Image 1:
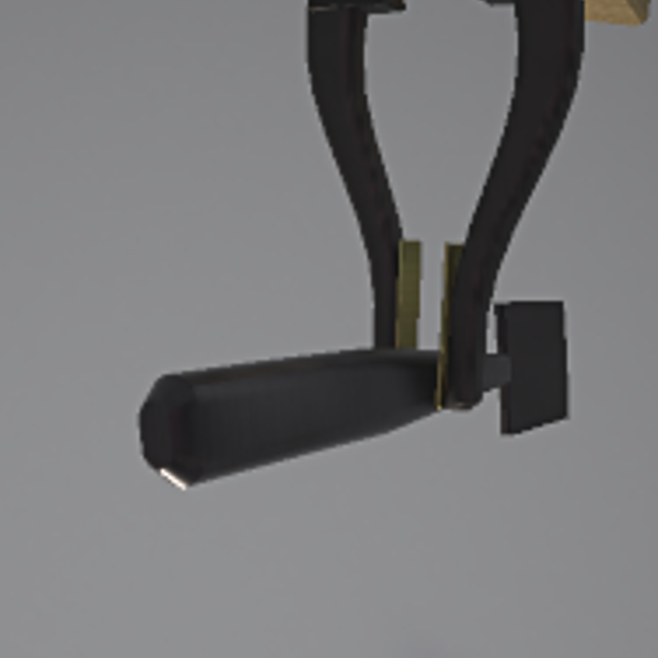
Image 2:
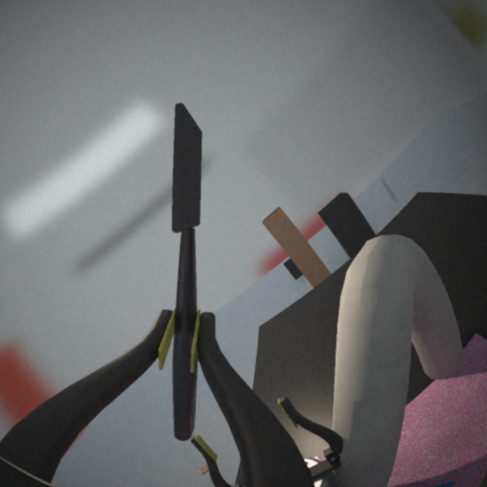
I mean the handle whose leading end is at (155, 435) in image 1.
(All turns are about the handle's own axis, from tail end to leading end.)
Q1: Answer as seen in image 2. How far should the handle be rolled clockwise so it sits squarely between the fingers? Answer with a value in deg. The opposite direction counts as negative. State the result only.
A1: -8.4
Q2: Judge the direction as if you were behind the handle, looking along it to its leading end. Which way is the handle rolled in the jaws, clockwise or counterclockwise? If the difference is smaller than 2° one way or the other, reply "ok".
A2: clockwise
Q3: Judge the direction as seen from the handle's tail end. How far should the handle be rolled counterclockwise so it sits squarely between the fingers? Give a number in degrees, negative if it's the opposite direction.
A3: 8.4
